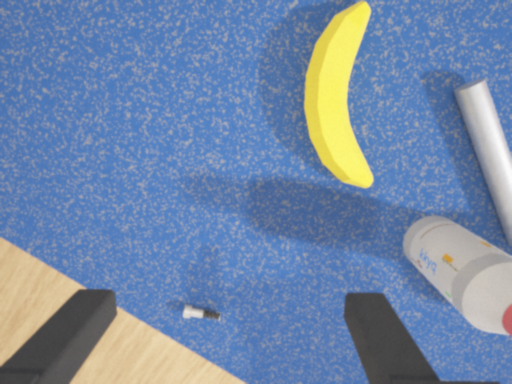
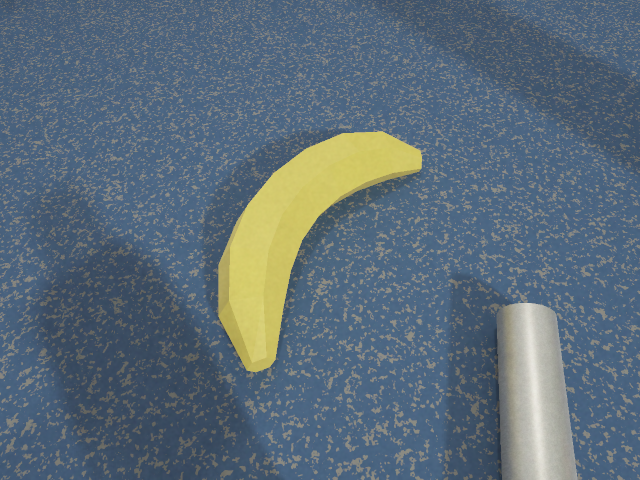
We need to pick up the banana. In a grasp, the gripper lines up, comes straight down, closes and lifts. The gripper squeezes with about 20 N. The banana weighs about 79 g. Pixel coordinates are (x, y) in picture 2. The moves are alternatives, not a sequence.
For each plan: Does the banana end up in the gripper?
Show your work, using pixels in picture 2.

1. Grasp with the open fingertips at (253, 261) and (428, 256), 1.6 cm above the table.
Way in: a finger hits the banana at (246, 235).
Answer: No

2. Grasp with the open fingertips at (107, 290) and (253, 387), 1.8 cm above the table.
Way in: clear.
Between the pads: nothing. They close 1.2 cm to the side of it.
Answer: No

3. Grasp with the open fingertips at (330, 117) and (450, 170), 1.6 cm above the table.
Way in: clear.
The fingers overlap it by 0.8 cm from their tips.
They meet a corner or a slope.
That's too steep for friction to hold.
Answer: No

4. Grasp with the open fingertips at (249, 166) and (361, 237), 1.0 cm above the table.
Way in: clear.
The fingers overlap it by 1.8 cm from their tips.
Width at the pads: 3.2 cm
Once gripped, the pads press on it head-on.
Weight: about 79 g
Center of mass: (305, 210), 1.0 cm horizontally from the middle of where it's gripped
The pads can hold that.
Answer: Yes

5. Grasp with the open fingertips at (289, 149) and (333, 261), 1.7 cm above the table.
Way in: clear.
The fingers overlap it by 1.2 cm from their tips.
They meet a corner or a slope.
That's too steep for friction to hold.
Answer: No

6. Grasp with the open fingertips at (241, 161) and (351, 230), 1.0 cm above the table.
Way in: clear.
The fingers overlap it by 1.8 cm from their tips.
Width at the pads: 3.2 cm
Once gripped, the pads press on it head-on.
Weight: about 79 g
Center of mass: (305, 210), 1.0 cm horizontally from the middle of where it's gripped
The pads can hold that.
Answer: Yes
